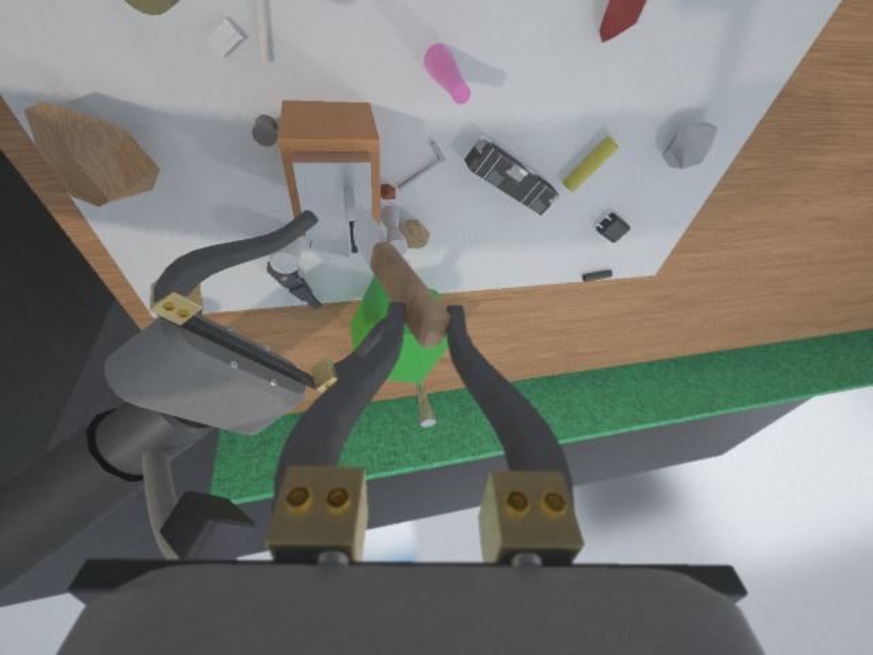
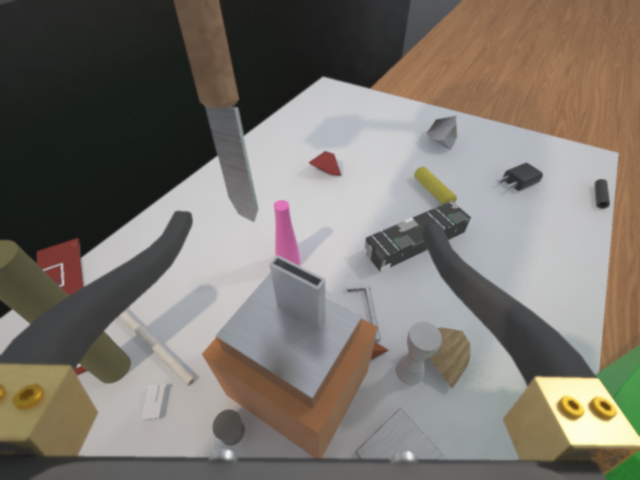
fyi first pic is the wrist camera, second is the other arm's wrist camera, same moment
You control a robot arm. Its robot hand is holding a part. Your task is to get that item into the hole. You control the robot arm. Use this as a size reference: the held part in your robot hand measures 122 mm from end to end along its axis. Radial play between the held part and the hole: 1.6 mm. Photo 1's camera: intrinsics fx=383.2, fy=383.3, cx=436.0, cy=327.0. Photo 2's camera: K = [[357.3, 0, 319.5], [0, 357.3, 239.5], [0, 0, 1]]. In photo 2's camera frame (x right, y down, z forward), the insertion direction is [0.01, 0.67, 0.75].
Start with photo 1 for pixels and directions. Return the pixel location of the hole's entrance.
(353,237)
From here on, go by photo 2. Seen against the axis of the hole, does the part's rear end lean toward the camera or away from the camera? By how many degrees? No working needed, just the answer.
away, 16.7 degrees
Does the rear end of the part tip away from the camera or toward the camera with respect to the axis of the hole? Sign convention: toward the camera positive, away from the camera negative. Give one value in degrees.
-16.7
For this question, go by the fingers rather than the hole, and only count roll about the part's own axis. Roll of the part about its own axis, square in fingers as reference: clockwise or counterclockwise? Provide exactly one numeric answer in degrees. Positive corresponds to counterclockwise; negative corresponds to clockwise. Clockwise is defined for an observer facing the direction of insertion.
-10.6
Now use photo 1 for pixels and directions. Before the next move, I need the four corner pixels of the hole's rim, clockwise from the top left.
(349,221), (355,221), (357,252), (351,253)
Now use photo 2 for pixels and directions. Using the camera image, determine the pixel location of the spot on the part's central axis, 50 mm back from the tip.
(221,110)
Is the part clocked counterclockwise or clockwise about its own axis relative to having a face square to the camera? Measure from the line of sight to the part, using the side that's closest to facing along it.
counterclockwise
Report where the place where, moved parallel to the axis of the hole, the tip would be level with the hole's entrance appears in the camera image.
(253,247)
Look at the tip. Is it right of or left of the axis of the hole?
left
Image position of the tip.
(246,218)
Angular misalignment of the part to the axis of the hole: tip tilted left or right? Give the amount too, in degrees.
right, 1.3 degrees
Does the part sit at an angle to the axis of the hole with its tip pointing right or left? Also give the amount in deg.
right, 1.3 degrees
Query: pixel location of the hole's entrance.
(296,271)
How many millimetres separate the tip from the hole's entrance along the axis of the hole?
21.8 mm
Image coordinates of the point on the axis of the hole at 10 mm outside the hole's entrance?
(295,258)
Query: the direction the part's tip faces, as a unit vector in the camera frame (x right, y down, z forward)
[0.09, 0.84, 0.53]
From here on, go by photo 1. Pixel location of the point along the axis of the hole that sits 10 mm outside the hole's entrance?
(354,246)
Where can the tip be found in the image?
(355,220)
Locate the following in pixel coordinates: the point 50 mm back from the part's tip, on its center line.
(379,254)
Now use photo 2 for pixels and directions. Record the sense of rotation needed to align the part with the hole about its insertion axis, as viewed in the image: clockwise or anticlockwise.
anticlockwise
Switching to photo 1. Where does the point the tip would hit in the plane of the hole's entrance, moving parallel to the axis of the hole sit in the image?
(352,200)
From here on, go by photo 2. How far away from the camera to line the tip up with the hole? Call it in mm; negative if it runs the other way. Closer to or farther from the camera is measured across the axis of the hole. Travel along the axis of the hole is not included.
-20.6
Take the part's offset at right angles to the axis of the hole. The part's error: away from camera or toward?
Away from the camera.
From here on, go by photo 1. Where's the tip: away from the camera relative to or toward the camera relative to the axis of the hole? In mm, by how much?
toward, 28.5 mm
